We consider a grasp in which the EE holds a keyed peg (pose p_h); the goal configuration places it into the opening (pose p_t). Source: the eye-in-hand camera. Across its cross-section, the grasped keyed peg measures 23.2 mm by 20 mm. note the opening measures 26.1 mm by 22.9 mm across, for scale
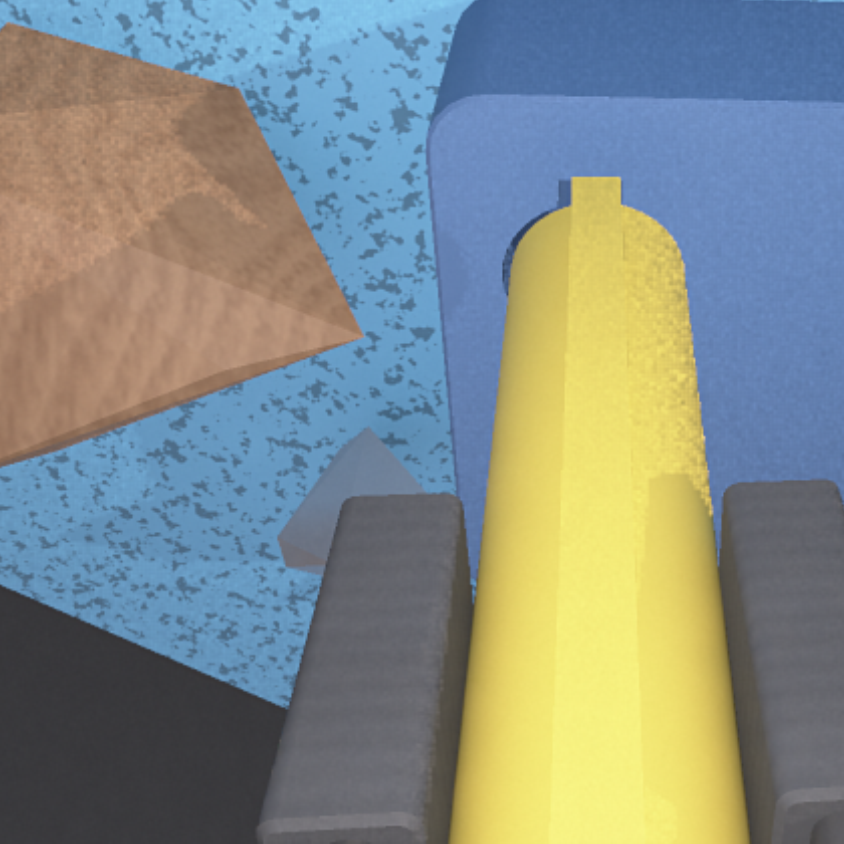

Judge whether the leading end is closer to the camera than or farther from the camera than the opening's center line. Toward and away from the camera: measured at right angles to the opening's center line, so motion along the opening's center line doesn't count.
closer
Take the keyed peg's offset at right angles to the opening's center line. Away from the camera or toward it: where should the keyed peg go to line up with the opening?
Away from it
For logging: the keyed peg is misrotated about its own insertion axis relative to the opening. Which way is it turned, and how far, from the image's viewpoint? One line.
counterclockwise 2 degrees
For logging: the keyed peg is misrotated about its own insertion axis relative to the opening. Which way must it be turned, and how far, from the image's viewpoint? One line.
clockwise 2 degrees
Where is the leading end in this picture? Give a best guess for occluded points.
(598, 270)
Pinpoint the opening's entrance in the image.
(589, 276)
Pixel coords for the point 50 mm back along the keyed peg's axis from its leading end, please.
(599, 625)
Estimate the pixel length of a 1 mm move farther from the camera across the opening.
6.2
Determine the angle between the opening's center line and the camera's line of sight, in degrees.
35°
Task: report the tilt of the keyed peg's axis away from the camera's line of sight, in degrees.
34°
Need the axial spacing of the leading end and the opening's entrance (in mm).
13.9 mm
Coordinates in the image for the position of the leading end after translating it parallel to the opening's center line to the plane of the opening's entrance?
(597, 208)
